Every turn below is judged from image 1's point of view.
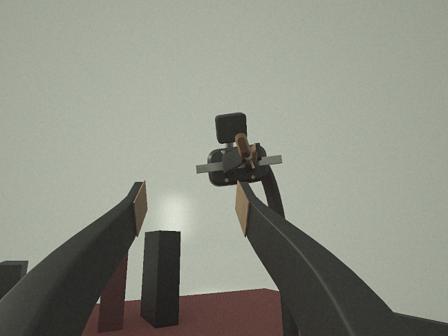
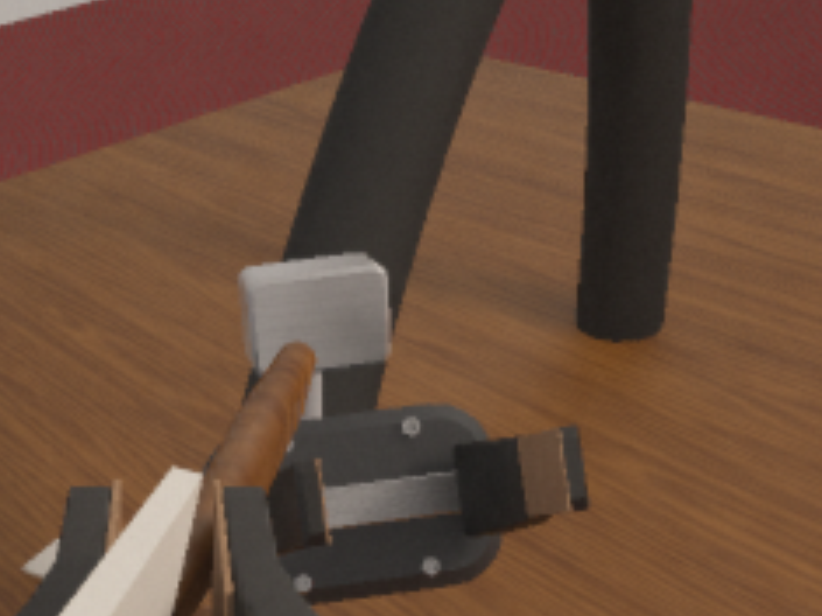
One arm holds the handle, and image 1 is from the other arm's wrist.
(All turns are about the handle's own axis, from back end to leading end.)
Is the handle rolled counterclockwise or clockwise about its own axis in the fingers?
Counterclockwise
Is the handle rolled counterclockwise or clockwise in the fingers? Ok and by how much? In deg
Counterclockwise, 11.9 degrees
